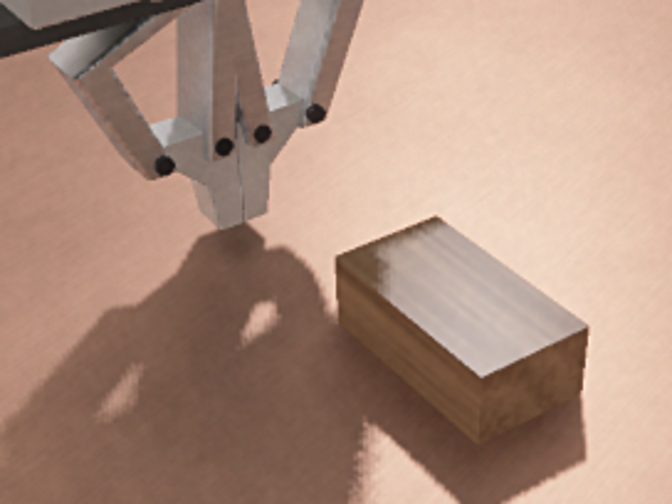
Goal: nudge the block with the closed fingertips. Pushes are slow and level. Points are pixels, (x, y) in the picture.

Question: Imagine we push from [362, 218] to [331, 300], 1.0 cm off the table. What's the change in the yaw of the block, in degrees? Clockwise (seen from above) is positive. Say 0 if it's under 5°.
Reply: -18
